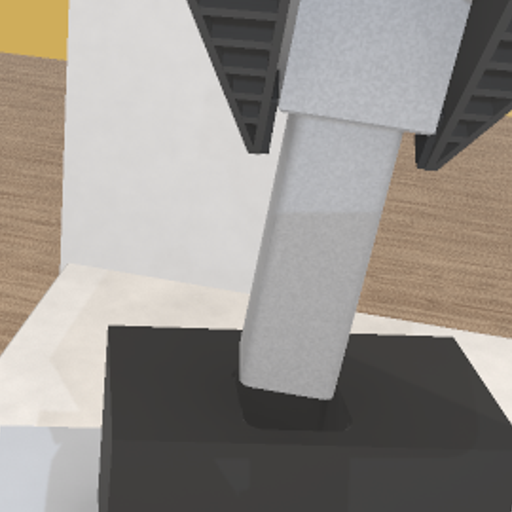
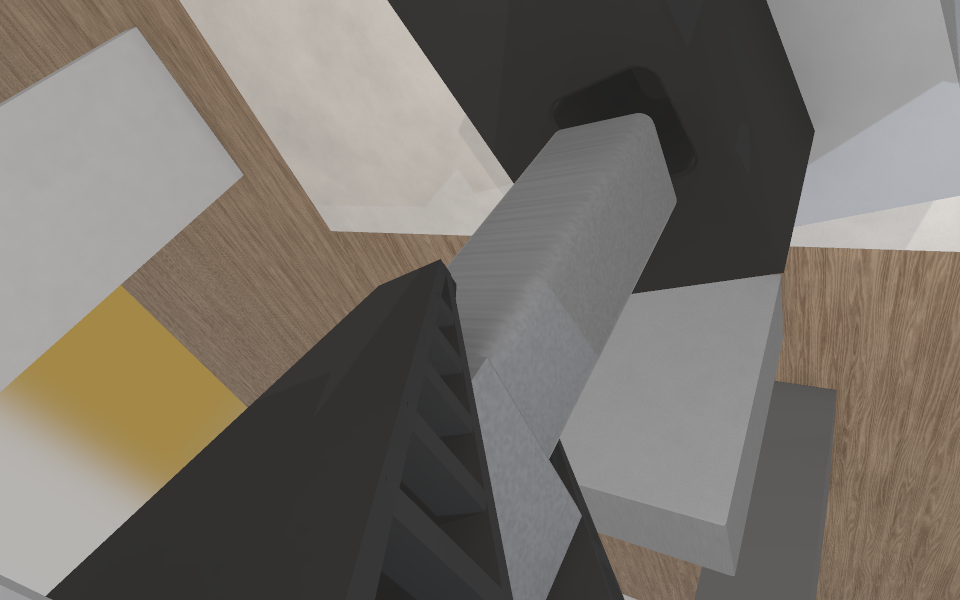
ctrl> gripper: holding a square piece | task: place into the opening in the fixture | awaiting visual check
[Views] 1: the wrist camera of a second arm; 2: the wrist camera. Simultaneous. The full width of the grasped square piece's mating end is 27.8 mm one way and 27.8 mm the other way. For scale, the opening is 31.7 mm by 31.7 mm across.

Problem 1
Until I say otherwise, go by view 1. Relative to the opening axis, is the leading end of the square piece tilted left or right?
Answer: left
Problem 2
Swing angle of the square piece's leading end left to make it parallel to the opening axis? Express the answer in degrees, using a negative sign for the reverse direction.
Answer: -4
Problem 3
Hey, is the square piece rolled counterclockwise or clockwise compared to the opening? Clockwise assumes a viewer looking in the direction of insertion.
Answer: clockwise
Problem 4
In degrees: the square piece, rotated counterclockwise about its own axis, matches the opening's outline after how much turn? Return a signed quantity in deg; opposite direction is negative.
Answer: +9
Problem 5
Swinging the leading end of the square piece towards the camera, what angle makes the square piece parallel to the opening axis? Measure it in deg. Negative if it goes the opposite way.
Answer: -1
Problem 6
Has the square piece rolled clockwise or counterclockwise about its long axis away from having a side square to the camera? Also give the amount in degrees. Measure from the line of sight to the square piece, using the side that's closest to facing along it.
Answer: counterclockwise, 9 degrees
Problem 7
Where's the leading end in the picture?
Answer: [284, 368]
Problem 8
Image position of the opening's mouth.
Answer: [290, 397]
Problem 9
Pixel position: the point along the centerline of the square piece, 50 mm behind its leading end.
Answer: [320, 218]
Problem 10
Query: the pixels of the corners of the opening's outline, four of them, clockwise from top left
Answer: [232, 368], [328, 371], [353, 430], [247, 427]
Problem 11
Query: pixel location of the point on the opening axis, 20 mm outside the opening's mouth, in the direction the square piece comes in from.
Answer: [299, 342]
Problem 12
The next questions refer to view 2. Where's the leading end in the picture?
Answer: [613, 170]
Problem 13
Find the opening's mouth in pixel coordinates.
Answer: [620, 137]
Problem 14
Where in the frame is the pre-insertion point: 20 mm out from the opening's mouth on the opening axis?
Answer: [596, 182]
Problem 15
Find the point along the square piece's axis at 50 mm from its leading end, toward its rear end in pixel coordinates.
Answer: [531, 297]
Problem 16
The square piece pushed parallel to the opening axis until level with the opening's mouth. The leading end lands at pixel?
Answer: [626, 146]
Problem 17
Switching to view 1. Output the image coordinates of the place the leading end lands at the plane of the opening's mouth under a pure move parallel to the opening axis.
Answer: [280, 397]
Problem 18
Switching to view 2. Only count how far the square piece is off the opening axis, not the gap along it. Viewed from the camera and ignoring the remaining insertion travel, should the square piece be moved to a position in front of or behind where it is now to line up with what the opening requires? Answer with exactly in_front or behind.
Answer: in_front
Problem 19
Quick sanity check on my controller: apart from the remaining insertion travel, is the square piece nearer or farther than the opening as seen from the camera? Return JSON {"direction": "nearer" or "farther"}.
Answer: {"direction": "farther"}
